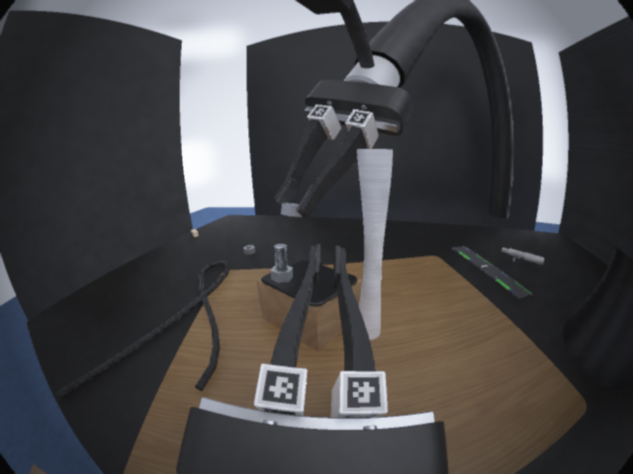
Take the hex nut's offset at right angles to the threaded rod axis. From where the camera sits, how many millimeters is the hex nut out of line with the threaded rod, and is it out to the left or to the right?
10 mm, to the right
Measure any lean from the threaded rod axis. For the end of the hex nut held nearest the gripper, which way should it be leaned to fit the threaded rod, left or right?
left
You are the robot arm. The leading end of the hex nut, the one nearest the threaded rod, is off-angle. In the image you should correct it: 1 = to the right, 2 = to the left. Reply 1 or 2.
1
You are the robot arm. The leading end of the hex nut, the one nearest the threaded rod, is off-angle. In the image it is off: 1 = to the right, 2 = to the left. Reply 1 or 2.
2
